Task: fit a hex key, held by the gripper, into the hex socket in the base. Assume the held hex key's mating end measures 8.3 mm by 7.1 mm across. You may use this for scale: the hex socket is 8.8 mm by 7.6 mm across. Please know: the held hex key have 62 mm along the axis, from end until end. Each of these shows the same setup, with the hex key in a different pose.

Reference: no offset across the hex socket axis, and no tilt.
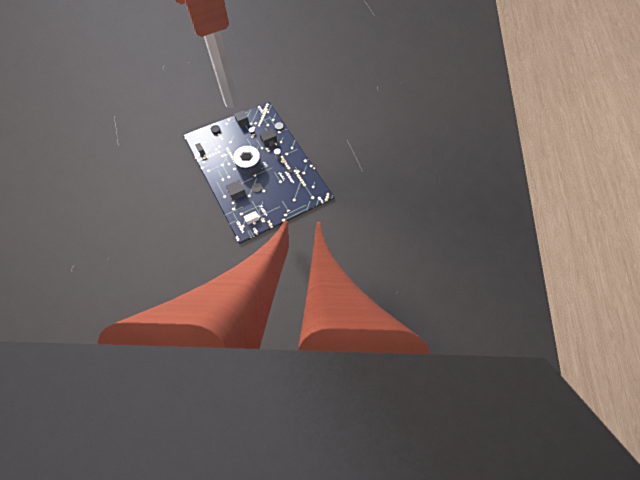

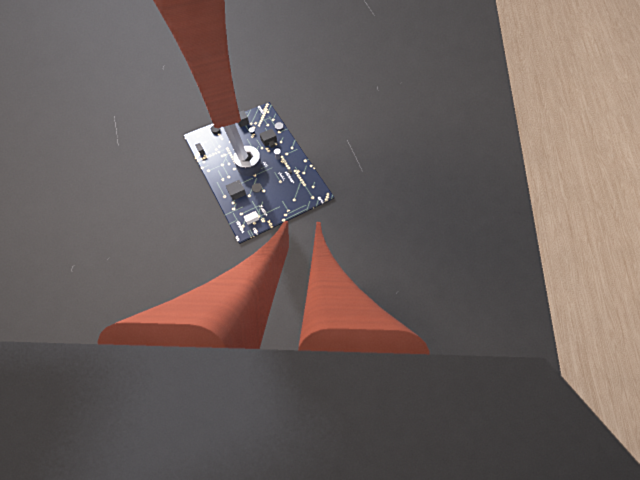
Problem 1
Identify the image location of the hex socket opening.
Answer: (246, 156)

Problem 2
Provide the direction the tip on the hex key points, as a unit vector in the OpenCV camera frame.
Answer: [0.00, 0.26, 0.96]

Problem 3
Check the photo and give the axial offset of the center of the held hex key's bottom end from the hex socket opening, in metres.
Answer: 0.001 m

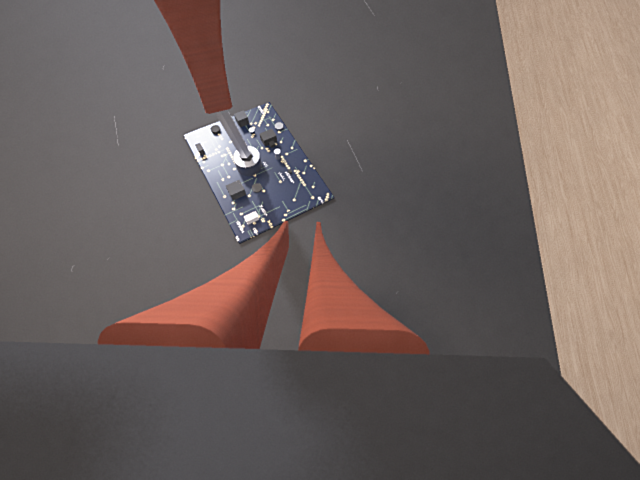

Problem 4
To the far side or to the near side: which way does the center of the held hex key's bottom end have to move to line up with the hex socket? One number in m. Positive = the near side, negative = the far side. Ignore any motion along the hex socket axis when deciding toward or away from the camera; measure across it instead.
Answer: 0.000

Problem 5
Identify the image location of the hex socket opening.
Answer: (246, 156)

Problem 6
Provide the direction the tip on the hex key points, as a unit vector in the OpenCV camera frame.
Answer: [0.15, 0.39, 0.91]

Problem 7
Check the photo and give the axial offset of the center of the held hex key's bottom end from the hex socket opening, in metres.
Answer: 0.002 m

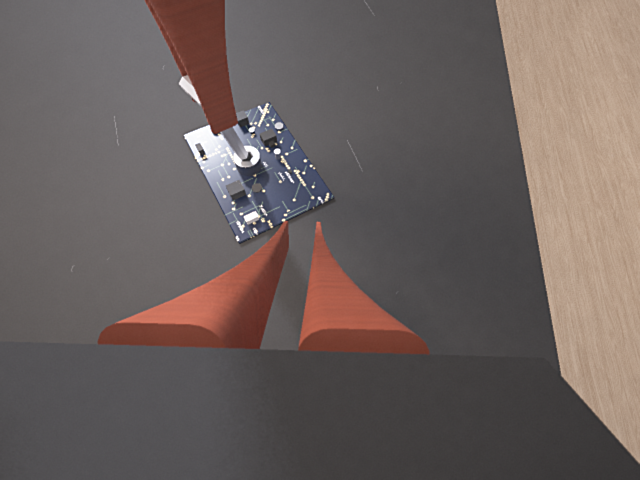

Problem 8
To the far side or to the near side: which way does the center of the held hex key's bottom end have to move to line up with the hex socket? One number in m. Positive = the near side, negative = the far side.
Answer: -0.001

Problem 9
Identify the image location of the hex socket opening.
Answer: (246, 156)

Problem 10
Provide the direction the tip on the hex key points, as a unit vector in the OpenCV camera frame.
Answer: [0.05, 0.18, 0.98]

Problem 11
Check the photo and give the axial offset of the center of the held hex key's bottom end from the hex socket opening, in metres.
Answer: 0.003 m

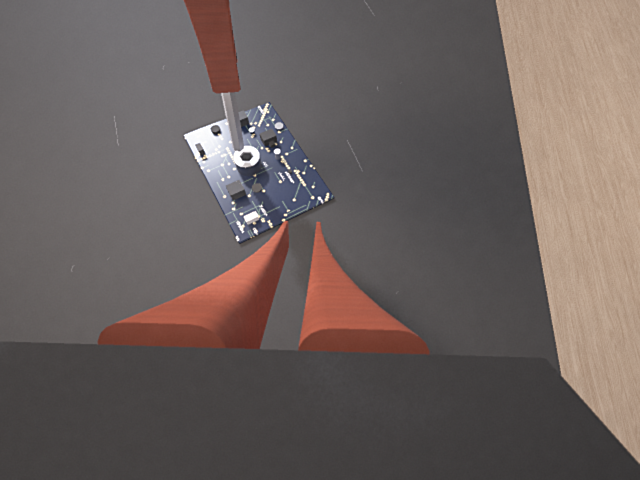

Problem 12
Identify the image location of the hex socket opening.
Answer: (246, 156)

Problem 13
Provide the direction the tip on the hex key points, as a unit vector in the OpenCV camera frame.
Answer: [-0.06, 0.55, 0.83]

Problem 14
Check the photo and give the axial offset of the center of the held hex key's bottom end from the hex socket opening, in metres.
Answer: 0.008 m

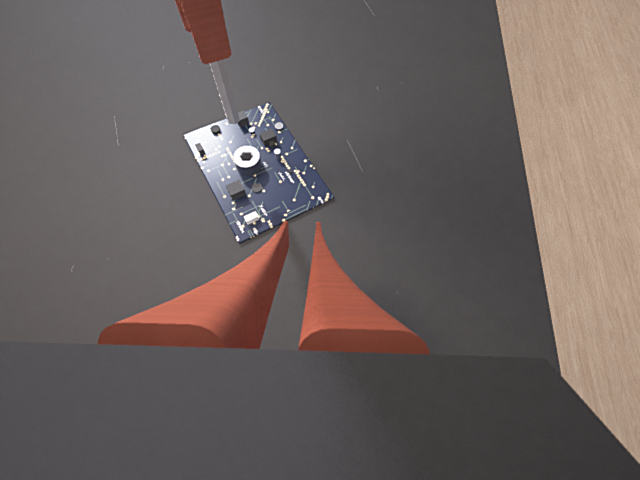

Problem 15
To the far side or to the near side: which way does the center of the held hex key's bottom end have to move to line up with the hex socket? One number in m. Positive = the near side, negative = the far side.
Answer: 0.005

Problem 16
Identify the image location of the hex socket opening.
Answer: (246, 156)

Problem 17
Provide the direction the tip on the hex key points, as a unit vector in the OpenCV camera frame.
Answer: [-0.02, 0.42, 0.91]

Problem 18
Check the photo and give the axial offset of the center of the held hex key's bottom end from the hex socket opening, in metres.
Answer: 0.029 m

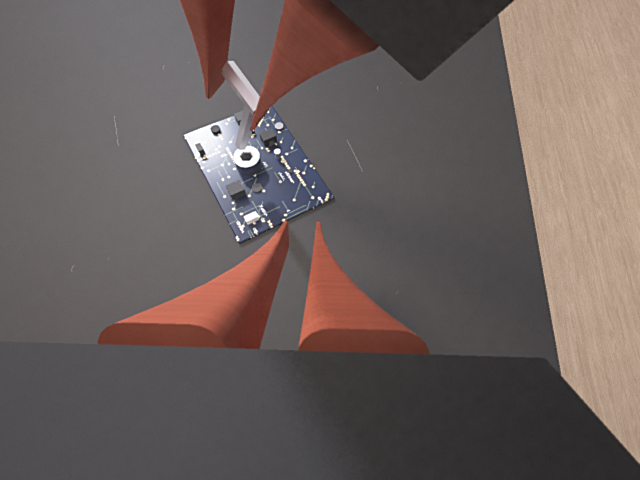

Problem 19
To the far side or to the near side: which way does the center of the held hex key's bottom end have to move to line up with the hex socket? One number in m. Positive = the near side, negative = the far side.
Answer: -0.003

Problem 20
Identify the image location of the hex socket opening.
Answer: (246, 156)

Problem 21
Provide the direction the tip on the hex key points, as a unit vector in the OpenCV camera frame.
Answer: [-0.33, 0.09, 0.94]

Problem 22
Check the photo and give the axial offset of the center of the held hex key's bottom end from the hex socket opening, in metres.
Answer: 0.015 m

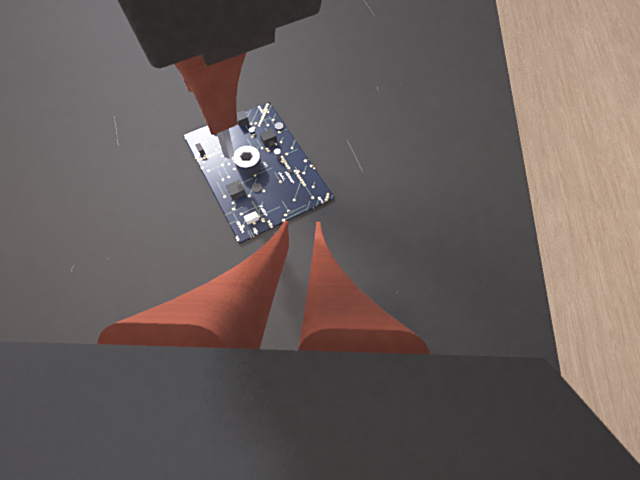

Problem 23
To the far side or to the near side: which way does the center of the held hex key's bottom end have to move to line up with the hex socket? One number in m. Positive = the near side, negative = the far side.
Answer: -0.002

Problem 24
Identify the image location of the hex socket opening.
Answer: (246, 156)

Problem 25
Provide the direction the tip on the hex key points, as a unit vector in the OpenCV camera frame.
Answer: [-0.16, 0.14, 0.98]

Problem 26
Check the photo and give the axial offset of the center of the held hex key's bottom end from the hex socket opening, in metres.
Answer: 0.010 m
